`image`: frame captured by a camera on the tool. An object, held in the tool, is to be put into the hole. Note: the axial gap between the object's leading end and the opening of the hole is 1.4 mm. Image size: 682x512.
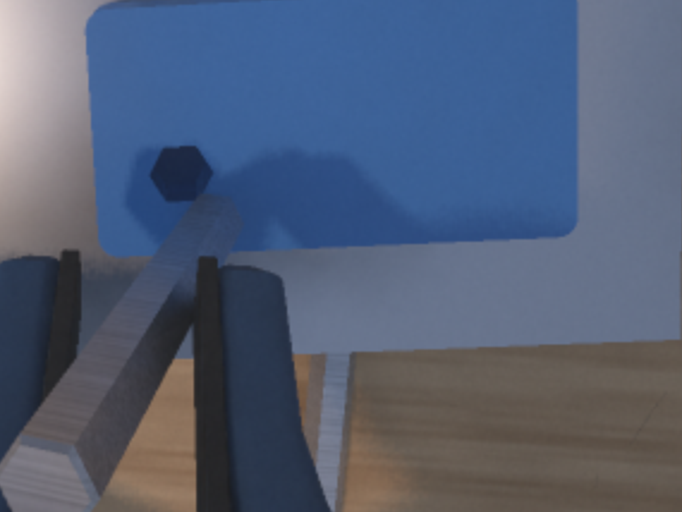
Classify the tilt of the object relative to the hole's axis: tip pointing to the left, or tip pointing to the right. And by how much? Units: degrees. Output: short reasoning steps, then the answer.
Tip at (214, 219)
50 mm back along its center line: (95, 407)
If it were straight, that would be at (258, 404)
The difference has a component of 162.1 px to the left
At about 12.41 px/mm, that's 162.1 / 12.41 = 13.1 mm
Its rear end leans asin(13.1 / 50) = 15° that way, so its tip points to the right
Answer: right, 15 degrees
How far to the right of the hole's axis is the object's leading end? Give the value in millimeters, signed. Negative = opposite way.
3.3
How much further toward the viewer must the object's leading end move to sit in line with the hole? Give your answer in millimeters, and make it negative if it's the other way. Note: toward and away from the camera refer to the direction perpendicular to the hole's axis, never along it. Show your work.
Tip at (214, 219), hole at (181, 174)
Gap along the axis ≈ 1.4 mm
Pushed straight in, it lands at (214, 216)
Its miss has a component of 47.3 px away from the viewer
Scale that way ≈ 7.25 px/mm
Offset = 47.3 / 7.25 = 6.5 mm
Answer: 6.5
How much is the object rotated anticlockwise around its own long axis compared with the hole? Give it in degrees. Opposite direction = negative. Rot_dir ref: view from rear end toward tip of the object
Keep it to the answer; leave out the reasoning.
-5
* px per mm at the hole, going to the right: 7.4
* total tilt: 15 degrees
